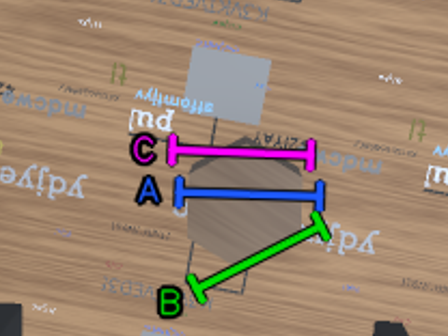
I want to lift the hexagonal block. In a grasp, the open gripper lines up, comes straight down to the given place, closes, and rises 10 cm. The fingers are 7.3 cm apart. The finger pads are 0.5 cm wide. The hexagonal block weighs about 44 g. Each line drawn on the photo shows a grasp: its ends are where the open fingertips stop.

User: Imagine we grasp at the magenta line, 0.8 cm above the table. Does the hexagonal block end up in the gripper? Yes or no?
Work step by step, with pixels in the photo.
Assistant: Open fingertips: [172, 149] and [310, 155]
Way in: clear.
The fingers overlap it by 1.8 cm from their tips.
They meet a corner or a slope.
That's too steep for friction to hold.
Answer: No
